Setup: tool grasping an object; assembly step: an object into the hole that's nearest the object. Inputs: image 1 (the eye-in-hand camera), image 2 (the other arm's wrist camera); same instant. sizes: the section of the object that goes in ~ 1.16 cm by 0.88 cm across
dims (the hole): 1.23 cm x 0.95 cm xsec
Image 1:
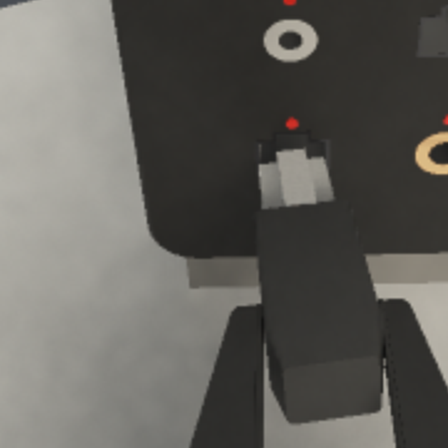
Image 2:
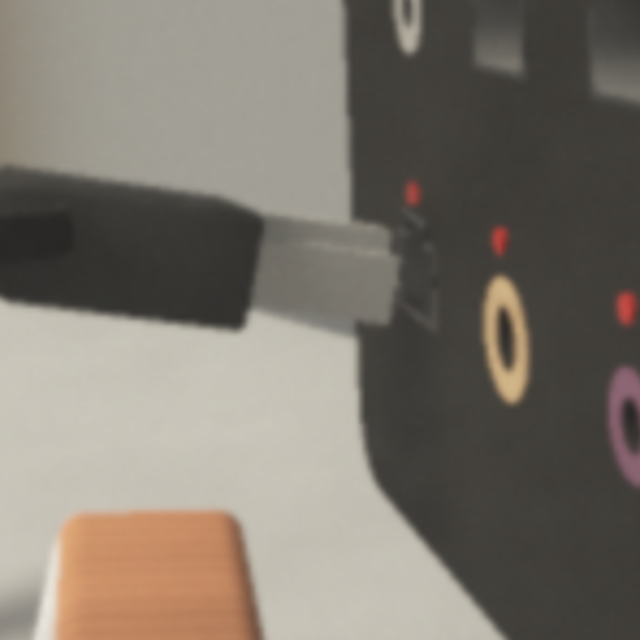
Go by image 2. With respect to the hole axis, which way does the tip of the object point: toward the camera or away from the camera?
Away

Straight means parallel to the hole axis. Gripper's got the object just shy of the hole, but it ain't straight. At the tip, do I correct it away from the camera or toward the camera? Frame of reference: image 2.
Toward

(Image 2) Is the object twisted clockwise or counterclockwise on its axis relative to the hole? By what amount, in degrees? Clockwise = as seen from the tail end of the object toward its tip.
Counterclockwise, 2°

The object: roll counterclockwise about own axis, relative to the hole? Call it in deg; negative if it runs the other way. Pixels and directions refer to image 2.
+2

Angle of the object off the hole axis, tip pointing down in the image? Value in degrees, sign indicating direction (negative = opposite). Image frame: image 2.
+12

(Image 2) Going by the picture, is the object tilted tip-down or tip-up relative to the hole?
tip-down

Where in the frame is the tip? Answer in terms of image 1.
(292, 176)

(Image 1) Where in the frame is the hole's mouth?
(292, 157)

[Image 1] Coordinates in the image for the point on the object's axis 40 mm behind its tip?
(328, 365)

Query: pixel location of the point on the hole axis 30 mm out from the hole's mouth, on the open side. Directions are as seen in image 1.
(298, 312)

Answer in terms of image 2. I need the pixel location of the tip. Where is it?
(376, 282)

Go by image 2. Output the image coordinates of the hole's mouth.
(417, 277)

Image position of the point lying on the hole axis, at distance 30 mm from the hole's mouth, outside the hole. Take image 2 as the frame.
(123, 302)

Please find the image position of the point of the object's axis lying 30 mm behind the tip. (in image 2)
(88, 242)

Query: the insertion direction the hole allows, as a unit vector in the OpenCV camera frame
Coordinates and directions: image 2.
[0.99, -0.07, 0.15]

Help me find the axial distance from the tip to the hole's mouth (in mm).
4.3 mm

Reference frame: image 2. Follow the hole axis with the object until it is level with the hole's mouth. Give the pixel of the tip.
(416, 278)

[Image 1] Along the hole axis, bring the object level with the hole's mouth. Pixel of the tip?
(291, 157)

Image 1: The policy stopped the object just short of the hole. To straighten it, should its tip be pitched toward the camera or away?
Its tip should be pitched toward the camera.

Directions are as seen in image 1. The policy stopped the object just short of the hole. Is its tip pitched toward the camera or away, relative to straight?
Its tip is pitched away from the camera.
